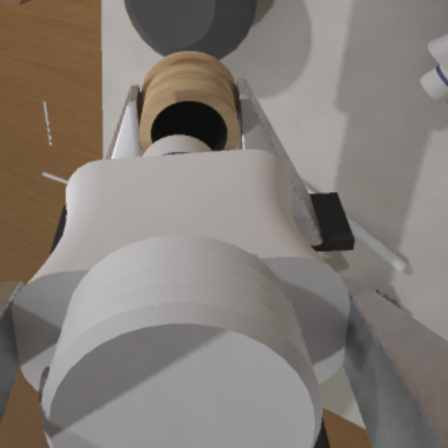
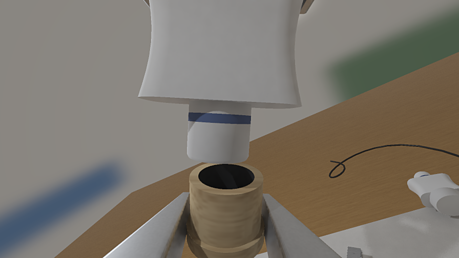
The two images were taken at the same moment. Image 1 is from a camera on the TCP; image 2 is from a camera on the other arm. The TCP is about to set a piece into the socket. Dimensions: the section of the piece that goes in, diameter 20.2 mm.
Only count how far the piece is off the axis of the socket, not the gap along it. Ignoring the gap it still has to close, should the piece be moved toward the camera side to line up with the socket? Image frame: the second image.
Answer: No
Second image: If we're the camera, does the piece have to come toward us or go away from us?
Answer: away from us
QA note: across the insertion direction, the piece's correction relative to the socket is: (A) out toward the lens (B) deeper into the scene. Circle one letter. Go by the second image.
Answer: B
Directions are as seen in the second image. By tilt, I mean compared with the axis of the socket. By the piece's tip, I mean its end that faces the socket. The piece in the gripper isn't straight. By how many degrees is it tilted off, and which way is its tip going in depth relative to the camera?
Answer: 8°, tip toward the camera
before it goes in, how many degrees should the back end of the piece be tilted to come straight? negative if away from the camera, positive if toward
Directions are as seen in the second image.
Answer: +8°
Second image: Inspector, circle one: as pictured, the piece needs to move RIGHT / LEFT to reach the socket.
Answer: Right
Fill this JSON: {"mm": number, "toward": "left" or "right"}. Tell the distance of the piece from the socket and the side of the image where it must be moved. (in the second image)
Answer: {"mm": 3.1, "toward": "right"}
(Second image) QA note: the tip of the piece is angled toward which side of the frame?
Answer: Left
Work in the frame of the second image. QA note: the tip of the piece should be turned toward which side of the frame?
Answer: Right
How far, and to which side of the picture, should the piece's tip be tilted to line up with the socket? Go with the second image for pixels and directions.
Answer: 2° to the right
